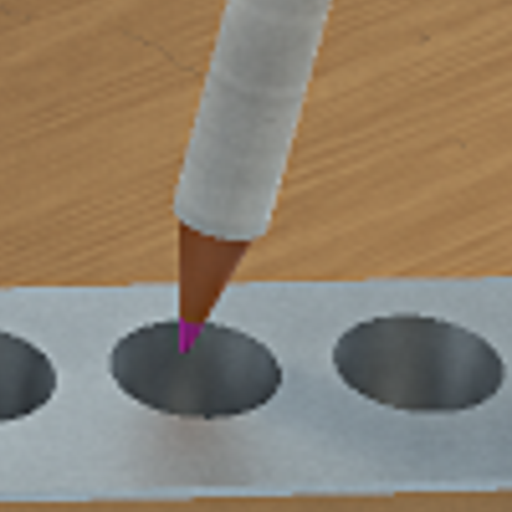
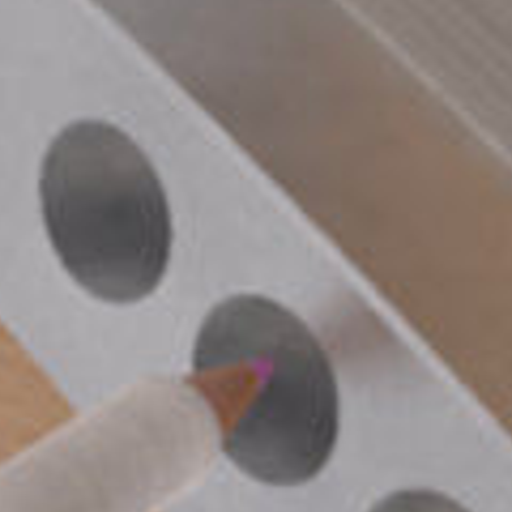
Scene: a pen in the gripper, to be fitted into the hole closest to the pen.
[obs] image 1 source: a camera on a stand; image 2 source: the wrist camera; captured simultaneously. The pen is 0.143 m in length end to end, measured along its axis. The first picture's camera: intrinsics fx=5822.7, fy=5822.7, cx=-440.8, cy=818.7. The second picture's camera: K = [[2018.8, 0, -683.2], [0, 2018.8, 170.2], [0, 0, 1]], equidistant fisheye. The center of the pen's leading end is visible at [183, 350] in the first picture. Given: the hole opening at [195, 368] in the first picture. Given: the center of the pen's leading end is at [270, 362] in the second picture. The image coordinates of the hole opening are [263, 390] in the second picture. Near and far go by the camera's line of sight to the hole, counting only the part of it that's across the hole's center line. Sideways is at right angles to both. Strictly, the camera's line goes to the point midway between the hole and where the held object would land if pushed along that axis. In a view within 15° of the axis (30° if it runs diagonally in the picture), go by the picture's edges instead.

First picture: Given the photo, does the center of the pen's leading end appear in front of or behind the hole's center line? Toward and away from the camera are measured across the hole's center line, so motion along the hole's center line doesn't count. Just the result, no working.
Behind
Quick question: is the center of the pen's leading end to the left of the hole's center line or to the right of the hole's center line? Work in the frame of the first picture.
Left
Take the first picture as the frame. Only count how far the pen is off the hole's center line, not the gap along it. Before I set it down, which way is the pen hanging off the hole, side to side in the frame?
Left
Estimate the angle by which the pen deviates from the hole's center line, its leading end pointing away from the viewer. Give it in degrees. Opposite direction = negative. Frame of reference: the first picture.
-6
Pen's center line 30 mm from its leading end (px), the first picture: [258, 75]
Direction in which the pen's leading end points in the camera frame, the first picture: [-0.18, 0.81, 0.55]
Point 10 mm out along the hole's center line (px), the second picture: [182, 429]
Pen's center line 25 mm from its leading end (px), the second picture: [93, 482]
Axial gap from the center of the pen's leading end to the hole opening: 0 mm
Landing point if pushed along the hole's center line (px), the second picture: [272, 362]
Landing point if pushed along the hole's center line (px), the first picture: [182, 352]
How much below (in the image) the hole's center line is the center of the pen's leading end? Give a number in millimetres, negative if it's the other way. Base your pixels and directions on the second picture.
-2
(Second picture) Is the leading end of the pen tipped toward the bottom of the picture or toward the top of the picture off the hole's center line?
Up
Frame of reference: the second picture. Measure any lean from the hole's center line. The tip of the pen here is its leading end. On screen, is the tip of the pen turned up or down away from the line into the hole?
up
